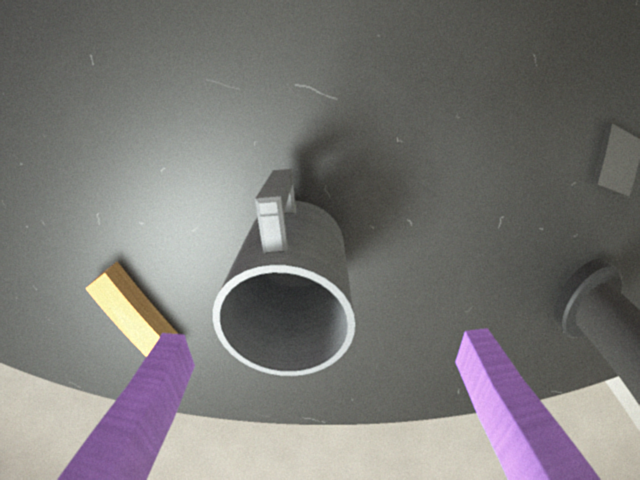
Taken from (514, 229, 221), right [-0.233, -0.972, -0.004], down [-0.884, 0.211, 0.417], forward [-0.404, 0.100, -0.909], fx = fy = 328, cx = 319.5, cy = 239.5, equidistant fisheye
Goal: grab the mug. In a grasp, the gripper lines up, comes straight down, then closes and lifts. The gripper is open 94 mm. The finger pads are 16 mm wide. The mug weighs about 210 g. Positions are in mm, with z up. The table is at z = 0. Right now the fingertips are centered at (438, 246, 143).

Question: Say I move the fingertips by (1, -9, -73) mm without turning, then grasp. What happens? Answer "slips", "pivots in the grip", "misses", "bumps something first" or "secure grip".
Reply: bumps something first

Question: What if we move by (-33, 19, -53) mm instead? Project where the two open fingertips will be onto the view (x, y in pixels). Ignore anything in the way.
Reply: (216, 331) and (391, 331)

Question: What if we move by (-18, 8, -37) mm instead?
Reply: (215, 326) and (416, 324)

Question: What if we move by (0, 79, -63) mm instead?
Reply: (116, 288) and (266, 293)

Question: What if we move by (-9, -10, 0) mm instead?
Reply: (225, 366) and (485, 356)

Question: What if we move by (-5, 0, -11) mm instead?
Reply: (204, 341) and (450, 337)

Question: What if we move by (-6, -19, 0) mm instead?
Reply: (245, 357) and (507, 343)

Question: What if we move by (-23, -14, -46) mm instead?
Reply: (266, 315) and (456, 309)

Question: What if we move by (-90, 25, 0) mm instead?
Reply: (229, 468) and (405, 468)
